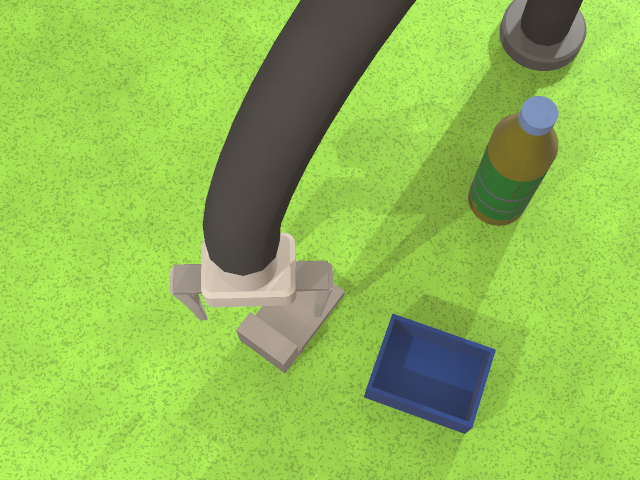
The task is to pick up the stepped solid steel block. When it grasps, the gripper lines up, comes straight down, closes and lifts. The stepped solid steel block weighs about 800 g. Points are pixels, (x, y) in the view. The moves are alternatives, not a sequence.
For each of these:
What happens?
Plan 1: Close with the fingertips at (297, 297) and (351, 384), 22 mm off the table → The fingers miss it, and close on air.
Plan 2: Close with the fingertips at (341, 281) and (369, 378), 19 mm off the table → A finger hits the tray on the way in.
